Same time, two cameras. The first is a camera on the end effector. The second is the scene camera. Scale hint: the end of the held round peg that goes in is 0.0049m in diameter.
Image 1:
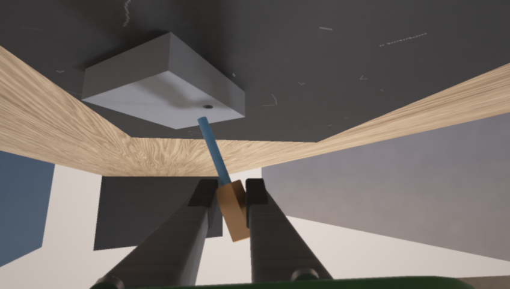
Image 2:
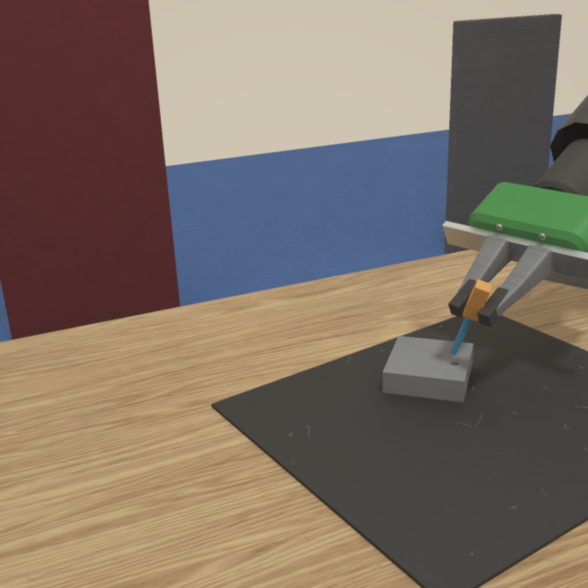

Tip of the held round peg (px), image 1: (201, 118)
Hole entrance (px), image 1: (207, 106)
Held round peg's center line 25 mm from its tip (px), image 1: (219, 163)
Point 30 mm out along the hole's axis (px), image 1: (206, 162)
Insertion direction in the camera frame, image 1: [-0.02, -0.98, 0.20]
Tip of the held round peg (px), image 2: (453, 352)
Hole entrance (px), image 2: (454, 363)
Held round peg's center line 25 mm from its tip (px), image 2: (464, 327)
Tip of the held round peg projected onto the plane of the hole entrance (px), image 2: (452, 361)
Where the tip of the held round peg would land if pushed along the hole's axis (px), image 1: (202, 105)

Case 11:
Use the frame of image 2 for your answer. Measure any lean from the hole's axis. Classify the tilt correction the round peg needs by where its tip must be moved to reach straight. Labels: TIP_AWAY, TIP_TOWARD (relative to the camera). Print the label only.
TIP_TOWARD

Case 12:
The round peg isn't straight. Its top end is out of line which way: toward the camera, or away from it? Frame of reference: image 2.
toward

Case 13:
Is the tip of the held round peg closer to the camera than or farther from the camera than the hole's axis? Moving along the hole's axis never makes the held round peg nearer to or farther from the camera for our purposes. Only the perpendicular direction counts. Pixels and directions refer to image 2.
Farther

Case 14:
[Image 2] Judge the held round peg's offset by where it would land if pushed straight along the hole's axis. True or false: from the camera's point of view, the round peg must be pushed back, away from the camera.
False

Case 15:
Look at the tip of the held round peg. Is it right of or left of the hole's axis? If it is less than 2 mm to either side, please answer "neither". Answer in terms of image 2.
neither

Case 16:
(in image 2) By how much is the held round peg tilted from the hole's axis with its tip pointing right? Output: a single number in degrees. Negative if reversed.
-16.7

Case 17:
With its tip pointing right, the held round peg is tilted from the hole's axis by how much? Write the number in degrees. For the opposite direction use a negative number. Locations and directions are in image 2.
-16.7

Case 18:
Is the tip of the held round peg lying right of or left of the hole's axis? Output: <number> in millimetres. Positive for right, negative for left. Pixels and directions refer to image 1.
-3.0

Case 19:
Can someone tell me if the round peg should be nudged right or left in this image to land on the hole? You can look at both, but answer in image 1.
It should be nudged right.
